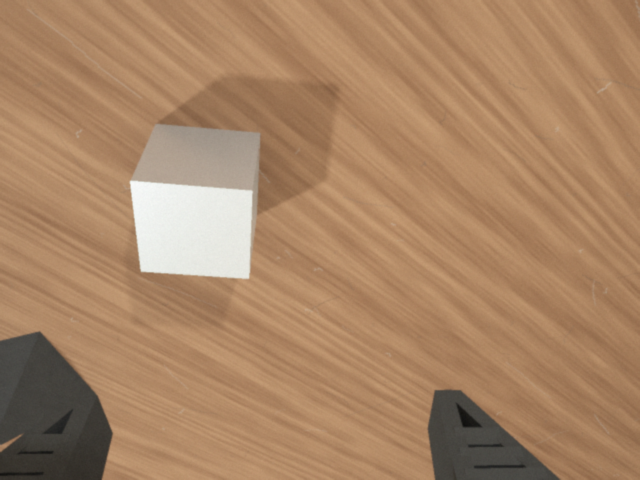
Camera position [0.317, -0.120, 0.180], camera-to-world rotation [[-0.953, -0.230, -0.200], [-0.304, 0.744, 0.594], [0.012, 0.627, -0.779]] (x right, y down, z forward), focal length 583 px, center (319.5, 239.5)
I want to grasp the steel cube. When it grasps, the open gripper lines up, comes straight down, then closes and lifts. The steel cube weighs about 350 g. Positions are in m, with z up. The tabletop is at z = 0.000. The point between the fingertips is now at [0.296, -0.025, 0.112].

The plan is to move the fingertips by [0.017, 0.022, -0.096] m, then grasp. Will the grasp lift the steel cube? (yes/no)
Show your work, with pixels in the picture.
Open fingertips: [125, 199] and [311, 196]
Their height above the table: 0.016 m
Way in: clear.
The fingers overlap it by 0.019 m from their tips.
Width at the pads: 0.035 m
Once gripped, the pads press on it head-on.
Weight: about 350 g
Center of mass: [201, 200], 0.001 m horizontally from the middle of where it's gripped
The pads can hold that.
Answer: yes

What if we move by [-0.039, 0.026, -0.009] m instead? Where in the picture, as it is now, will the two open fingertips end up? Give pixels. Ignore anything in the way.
[269, 469] and [526, 465]

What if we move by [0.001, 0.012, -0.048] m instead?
[146, 287] and [380, 284]

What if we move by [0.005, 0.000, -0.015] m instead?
[98, 352] and [396, 347]

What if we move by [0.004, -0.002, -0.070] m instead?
[159, 195] and [382, 192]
